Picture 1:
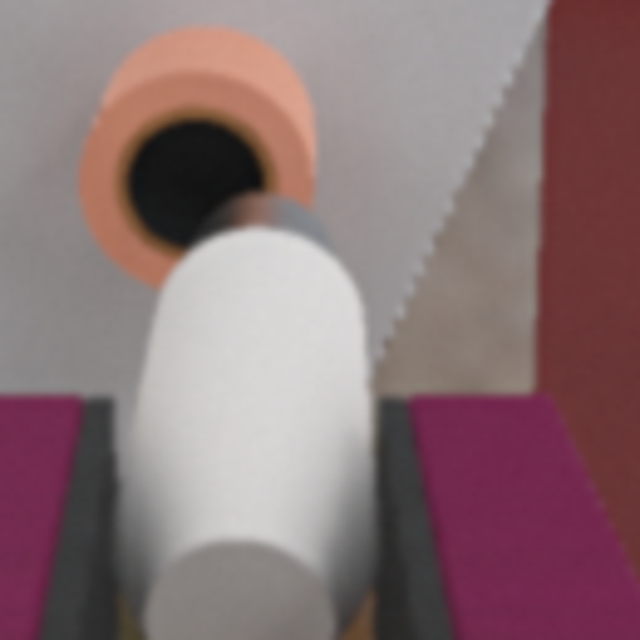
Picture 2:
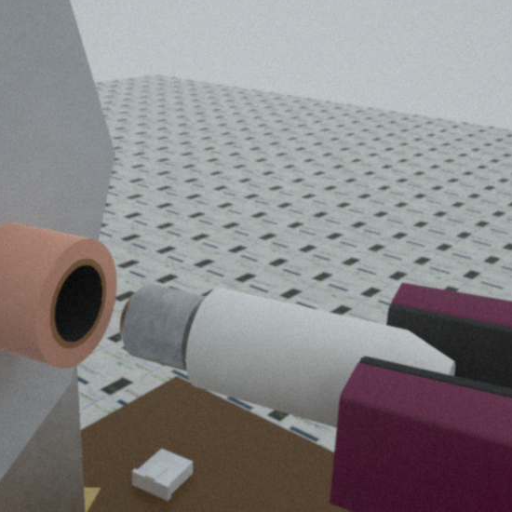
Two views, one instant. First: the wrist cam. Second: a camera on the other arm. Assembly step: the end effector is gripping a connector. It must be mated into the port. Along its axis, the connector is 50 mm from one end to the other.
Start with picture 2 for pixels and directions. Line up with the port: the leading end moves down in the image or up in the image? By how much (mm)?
0.0 mm
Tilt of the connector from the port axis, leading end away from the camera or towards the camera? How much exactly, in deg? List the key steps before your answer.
If it were straight, the connector would be seen about 61° from end-on
It's seen about 61° from end-on
Its rear end leans 61 - 61 = 0°
=> 0°
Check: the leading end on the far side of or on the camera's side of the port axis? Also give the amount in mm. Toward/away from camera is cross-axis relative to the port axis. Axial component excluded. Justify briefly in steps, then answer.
Picture 2: leading end at (134, 317), port at (79, 303)
Picture 1: leading end at (264, 253), port at (196, 185)
Let g be the gap along the axis, d the offset away from picture 2's camera, and s the offset downward in picture 2
s ≈ 0.0 mm
In picture 2 it looks 9.0 mm out along the axis: 0.83 g + 0.55 d = 9.0
In picture 1 it looks 6.7 mm across the axis (right is positive): 0.94 d - 0.35 s = 6.7
Solving: g = 6.1 mm, d = 7.1 mm
=> Far side, 7.1 mm
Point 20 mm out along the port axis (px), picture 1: (178, 279)
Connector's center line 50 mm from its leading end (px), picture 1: (239, 623)
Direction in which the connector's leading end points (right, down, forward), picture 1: [0.04, -0.19, 0.98]
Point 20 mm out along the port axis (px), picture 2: (191, 332)
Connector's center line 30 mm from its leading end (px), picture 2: (307, 362)
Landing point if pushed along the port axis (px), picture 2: (103, 309)
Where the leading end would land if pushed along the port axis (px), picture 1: (266, 225)
